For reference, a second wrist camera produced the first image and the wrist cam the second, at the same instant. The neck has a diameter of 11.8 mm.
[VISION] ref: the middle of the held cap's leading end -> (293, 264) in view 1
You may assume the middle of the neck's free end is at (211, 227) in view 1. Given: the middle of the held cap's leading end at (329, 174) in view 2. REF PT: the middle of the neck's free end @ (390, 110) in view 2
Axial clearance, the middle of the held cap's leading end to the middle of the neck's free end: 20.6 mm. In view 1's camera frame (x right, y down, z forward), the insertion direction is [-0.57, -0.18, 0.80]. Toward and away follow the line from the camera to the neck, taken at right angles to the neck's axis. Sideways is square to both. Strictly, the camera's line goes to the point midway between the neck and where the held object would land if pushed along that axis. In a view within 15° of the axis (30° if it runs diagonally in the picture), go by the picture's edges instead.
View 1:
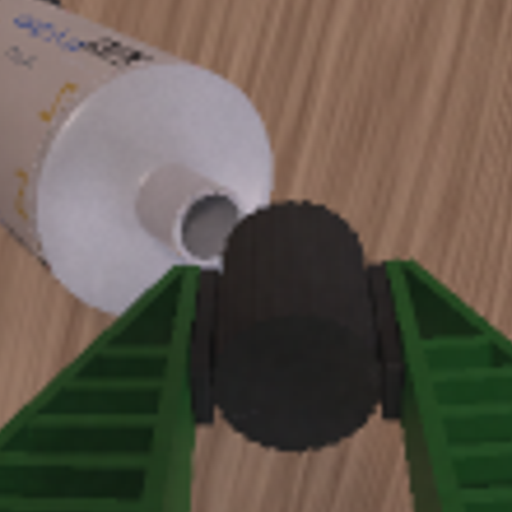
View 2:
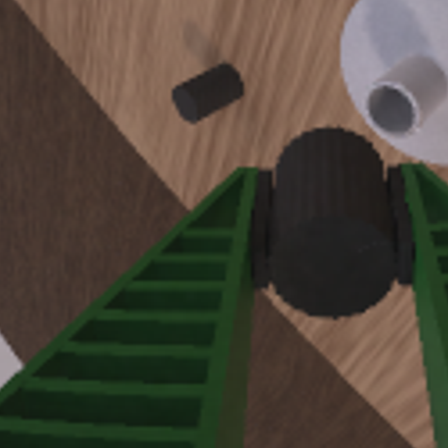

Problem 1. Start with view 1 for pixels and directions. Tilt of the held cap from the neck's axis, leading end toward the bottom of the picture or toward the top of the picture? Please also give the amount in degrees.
24° up
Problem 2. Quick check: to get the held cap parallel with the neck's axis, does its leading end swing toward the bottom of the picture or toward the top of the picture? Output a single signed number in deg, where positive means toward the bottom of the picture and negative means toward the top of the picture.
+24
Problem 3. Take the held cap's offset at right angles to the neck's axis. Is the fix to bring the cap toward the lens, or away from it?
Away from the lens, 1.2 mm.
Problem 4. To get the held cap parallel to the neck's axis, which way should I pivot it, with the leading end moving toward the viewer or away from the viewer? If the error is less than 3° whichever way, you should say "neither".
toward
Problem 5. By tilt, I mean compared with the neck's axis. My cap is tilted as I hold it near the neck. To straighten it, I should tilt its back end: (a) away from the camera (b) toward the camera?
a
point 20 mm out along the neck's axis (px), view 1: (289, 277)
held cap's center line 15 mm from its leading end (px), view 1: (295, 328)
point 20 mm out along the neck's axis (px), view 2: (332, 163)
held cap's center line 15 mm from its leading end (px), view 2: (331, 224)
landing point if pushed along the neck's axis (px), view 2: (389, 119)
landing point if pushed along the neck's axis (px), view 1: (211, 213)
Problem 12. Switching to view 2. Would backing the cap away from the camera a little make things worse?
Yes
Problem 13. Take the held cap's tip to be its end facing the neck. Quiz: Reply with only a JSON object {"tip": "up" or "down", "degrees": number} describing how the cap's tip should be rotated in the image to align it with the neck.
{"tip": "down", "degrees": 22}
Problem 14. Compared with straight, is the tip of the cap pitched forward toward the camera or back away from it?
The tip is pitched back away from the camera.
